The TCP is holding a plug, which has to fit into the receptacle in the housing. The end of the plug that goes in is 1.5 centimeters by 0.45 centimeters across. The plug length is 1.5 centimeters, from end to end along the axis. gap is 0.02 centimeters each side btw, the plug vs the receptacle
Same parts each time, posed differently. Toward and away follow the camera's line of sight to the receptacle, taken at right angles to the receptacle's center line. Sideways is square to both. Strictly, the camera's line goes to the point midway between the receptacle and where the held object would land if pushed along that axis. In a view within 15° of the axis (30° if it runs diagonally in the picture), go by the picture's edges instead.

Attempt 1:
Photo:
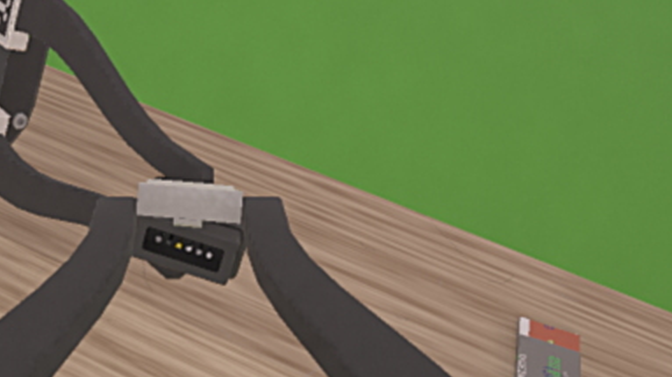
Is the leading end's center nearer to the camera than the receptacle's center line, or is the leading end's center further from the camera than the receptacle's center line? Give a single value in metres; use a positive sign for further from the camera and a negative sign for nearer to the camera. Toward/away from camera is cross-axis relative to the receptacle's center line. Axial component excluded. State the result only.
-0.014
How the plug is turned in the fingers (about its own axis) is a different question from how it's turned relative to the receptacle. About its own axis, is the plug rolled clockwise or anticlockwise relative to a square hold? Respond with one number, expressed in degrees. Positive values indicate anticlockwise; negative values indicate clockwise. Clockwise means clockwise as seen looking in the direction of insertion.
-5.0
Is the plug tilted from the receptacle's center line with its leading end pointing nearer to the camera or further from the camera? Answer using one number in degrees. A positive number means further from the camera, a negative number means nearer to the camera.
12.2
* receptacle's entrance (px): x=182, y=249
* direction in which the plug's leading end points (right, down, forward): [0.02, -0.04, 1.00]

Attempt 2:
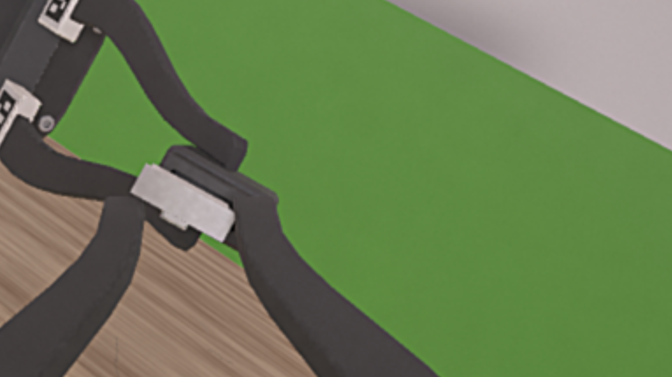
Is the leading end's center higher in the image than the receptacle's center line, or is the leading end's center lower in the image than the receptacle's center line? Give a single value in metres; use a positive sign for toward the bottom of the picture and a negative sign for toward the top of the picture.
-0.001
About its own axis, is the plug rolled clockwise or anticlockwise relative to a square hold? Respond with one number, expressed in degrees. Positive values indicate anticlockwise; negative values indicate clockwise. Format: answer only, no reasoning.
-29.1
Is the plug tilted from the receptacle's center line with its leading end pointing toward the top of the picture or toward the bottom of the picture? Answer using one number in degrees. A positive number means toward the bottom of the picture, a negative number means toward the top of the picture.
-2.1
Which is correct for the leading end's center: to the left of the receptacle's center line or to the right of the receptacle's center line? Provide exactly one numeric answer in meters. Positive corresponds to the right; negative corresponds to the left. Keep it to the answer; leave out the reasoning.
-0.002
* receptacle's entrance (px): x=202, y=200
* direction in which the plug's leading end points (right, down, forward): [0.02, -0.04, 1.00]

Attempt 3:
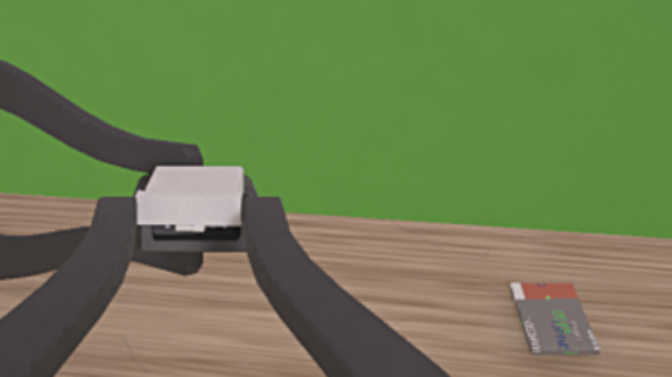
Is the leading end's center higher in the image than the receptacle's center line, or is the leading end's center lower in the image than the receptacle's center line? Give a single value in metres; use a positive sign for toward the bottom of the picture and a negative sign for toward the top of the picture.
-0.009
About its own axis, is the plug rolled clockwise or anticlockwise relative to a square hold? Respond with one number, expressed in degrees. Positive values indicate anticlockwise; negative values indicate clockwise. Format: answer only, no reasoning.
2.1
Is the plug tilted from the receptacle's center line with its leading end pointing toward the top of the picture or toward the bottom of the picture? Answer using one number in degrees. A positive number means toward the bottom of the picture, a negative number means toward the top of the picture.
-10.5
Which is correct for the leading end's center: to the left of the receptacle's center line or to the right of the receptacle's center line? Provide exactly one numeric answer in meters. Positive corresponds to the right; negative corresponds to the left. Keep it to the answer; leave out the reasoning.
0.001
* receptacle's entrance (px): x=196, y=227
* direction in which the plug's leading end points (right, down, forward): [0.14, -0.30, 0.94]

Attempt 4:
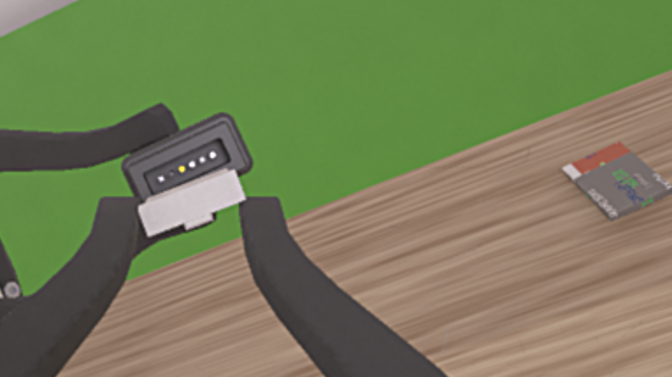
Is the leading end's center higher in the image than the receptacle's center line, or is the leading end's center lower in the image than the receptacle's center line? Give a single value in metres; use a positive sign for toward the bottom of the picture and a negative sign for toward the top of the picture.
0.005
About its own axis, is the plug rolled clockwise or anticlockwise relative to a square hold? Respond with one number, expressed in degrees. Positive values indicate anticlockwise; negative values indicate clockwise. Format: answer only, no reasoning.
20.8
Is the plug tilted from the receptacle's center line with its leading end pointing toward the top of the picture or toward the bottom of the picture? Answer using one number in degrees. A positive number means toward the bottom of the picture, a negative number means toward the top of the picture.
0.0
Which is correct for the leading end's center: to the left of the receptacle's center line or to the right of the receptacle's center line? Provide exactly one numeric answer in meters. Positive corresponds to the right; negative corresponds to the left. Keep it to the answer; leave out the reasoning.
0.001
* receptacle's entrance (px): x=187, y=167
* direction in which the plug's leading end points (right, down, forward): [0.02, -0.04, 1.00]

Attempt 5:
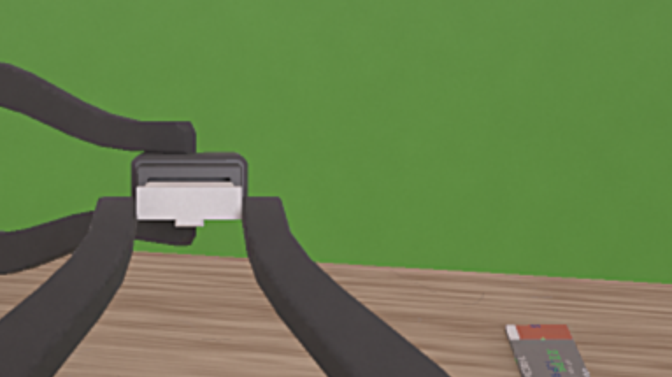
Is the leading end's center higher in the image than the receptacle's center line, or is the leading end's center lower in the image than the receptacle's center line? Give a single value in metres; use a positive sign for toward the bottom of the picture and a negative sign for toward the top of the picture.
0.000
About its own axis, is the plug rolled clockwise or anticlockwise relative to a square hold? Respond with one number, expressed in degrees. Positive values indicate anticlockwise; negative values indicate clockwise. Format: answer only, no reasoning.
0.0
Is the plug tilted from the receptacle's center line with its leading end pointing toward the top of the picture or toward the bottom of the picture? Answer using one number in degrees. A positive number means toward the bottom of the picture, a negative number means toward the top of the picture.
0.0
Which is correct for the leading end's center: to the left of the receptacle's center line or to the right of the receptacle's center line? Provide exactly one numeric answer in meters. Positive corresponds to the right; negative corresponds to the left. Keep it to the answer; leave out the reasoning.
0.000
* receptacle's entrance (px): x=189, y=190
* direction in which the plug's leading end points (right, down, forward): [0.02, -0.04, 1.00]

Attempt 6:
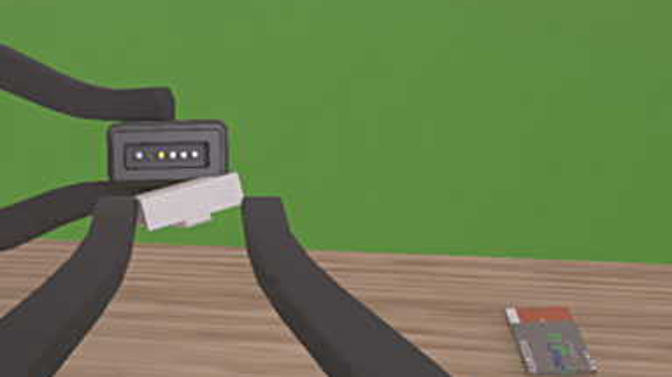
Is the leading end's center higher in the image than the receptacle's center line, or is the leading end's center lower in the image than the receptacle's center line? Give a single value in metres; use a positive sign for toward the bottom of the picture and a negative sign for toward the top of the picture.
0.008
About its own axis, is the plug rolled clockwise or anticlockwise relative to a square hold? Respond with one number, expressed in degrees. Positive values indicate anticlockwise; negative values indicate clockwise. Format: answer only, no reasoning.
15.0
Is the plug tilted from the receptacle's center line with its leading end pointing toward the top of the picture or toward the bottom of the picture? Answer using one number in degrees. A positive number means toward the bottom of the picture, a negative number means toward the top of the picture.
4.6
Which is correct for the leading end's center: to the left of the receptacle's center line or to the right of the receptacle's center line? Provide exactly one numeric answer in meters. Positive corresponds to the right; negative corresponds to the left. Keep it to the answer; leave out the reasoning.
0.000
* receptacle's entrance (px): x=166, y=155
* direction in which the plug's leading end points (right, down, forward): [-0.28, 0.04, 0.96]

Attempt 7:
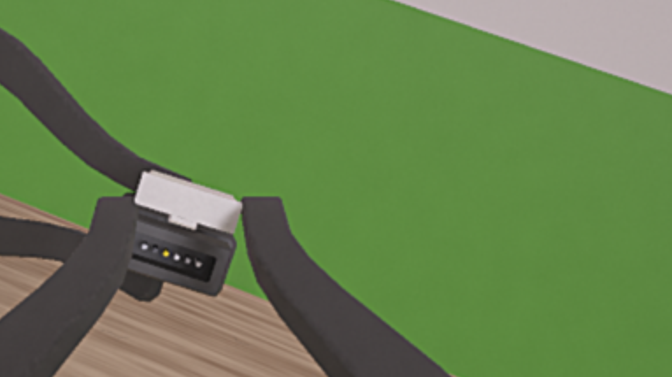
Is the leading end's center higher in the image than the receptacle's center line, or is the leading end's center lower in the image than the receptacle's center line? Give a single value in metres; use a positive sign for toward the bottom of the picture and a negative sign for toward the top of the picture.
-0.011
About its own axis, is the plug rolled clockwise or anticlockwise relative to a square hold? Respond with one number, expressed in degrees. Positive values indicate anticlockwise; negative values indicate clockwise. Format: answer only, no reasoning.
-17.8
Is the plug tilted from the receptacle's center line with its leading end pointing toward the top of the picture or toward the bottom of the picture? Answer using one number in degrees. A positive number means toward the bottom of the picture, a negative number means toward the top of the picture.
2.4
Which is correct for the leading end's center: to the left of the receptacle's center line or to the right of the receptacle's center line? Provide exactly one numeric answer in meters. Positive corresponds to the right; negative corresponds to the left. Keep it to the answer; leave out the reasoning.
0.003
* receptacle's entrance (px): x=171, y=257
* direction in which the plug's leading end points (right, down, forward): [0.02, -0.04, 1.00]

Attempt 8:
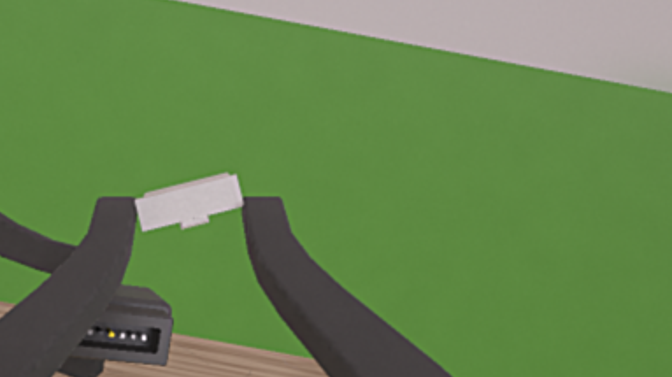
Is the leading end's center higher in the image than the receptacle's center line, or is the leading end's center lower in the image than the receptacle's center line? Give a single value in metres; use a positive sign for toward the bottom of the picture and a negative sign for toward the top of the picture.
-0.026
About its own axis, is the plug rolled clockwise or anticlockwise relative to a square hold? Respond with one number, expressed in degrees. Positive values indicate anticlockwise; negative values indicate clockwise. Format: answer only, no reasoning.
13.9
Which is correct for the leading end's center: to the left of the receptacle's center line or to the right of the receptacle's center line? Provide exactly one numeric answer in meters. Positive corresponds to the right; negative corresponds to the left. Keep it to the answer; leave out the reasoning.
0.011
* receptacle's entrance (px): x=118, y=336
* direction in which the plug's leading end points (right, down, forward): [0.02, -0.04, 1.00]
